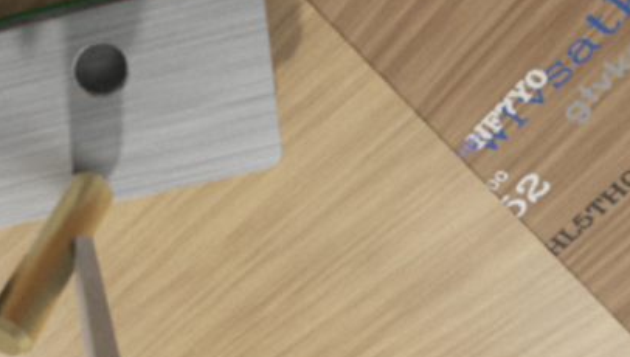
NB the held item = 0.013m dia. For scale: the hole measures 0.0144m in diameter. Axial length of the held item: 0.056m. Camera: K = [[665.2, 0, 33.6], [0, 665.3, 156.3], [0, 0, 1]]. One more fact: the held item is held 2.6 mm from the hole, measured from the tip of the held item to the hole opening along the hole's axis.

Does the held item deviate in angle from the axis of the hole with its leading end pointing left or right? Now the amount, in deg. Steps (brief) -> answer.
Leading end at (94,186)
50 mm back along its center line: (13,323)
If it were straight, that would be at (113,284)
The difference has a component of 111.5 px left
At about 4.52 px/mm, that's 111.5 / 4.52 = 24.7 mm
Its back end leans asin(24.7 / 50) = 30° that way, so its leading end points right
Answer: 30° right
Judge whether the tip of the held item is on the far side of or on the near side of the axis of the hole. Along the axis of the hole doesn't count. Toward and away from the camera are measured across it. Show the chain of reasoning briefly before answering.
Leading end at (94,186), hole at (101,70)
Gap along the axis ≈ 2.6 mm
Pushed straight in, it lands at (93,182)
Its miss has a component of 106.4 px to the far side
Scale that way ≈ 3.42 px/mm
Offset = 106.4 / 3.42 = 31.1 mm
Answer: far side
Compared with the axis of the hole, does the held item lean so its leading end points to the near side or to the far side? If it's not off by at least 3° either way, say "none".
near side
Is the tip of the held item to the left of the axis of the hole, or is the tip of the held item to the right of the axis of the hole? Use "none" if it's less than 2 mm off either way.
left
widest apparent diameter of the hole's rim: 55 px
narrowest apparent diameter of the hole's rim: 52 px
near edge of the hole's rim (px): (94,44)
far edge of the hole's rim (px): (107,95)
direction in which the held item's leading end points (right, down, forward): [0.43, -0.60, 0.68]
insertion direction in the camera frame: [0.00, -0.37, 0.93]
